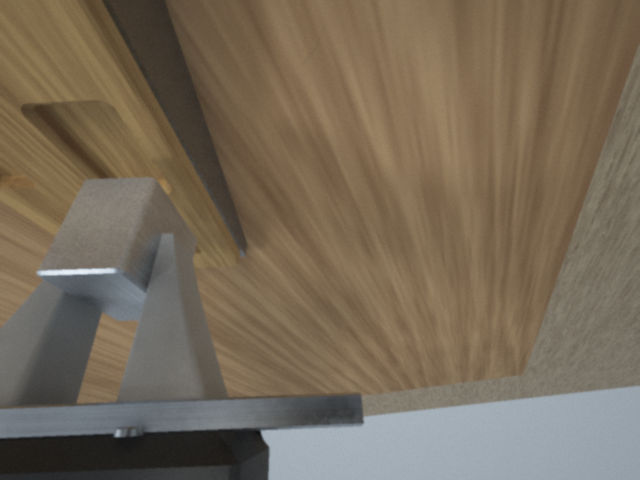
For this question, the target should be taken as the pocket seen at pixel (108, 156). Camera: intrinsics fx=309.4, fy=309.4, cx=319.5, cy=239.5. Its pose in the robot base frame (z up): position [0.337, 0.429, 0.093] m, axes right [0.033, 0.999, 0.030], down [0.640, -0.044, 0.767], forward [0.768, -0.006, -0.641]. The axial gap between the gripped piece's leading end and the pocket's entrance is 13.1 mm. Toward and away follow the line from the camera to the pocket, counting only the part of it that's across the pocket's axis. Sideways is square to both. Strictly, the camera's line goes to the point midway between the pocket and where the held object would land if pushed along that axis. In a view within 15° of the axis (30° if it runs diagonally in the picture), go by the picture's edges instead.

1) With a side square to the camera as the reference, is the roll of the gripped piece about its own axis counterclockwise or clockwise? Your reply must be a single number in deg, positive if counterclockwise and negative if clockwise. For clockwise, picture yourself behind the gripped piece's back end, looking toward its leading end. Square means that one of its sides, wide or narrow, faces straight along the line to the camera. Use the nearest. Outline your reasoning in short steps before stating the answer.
Across its leading end, its midline runs from [119, 214] to [178, 212]
Square to the camera, that would run from [115, 203] to [180, 223]
So it's rolled about 36° counterclockwise
So: 36
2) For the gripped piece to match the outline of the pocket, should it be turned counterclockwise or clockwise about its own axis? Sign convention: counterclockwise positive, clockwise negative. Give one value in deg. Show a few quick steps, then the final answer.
Across its leading end, its midline runs from [119, 214] to [178, 212]
Matched to the pocket, that would run from [119, 214] to [178, 212]
So it's rolled about 0°
So: 0
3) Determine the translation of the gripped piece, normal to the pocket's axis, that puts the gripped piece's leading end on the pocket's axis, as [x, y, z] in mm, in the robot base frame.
[-12.4, -9.3, 2.3]
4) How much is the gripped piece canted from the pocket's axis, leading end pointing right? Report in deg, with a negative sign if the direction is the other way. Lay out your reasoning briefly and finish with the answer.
Leading end at [149, 213]
20 mm back along its center line: [129, 268]
If it were straight, that would be at [132, 270]
The difference has a component of 3.6 px left
At about 3.96 px/mm, that's 3.6 / 3.96 = 0.9 mm
Its back end leans asin(0.9 / 20) = 3° that way, so its leading end points right
So: 3
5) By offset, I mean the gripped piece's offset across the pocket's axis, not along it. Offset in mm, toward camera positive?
-4.0 mm
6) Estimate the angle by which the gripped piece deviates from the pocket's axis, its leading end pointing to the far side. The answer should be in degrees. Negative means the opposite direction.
2
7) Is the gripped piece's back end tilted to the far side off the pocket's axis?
no
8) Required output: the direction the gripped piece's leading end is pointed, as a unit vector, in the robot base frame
[-0.12, 0.01, -0.99]
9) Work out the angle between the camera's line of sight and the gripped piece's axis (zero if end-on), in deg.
57 degrees
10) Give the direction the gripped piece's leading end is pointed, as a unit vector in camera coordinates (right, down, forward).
[-0.02, -0.84, 0.54]
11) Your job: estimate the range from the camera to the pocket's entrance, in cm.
11.8 cm
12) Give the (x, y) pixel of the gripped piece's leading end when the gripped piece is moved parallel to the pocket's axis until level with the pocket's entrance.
[158, 181]
